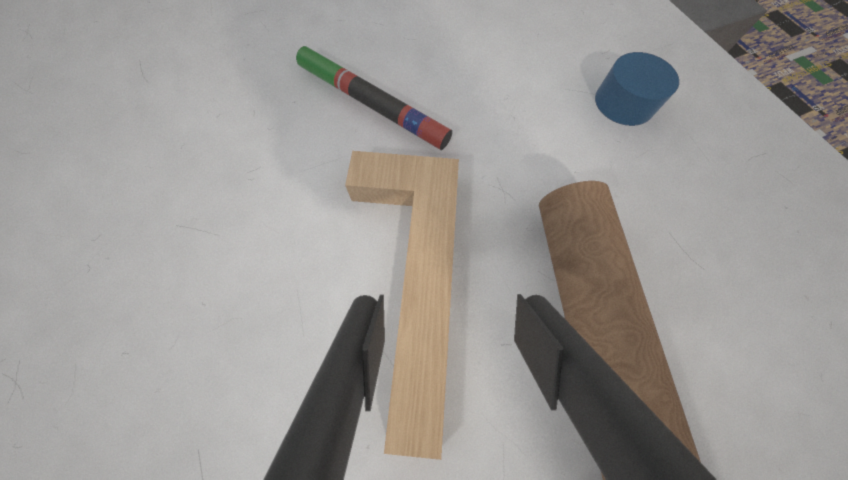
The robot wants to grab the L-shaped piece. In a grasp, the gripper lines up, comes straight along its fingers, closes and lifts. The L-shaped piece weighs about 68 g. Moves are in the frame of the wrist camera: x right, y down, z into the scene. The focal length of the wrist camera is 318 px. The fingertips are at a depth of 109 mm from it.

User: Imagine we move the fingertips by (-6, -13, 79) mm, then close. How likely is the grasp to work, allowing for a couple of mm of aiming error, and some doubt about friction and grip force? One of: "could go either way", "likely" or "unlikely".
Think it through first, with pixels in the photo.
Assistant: Open fingertips: (390, 263) and (466, 263)
Their height above the table: 12 mm
Way in: clear.
The fingers overlap it by 16 mm from their tips.
Width at the pads: 28 mm
Once gripped, the pads press on it head-on.
Weight: about 68 g
Center of mass: (417, 260)
The pads can hold that.
Answer: likely
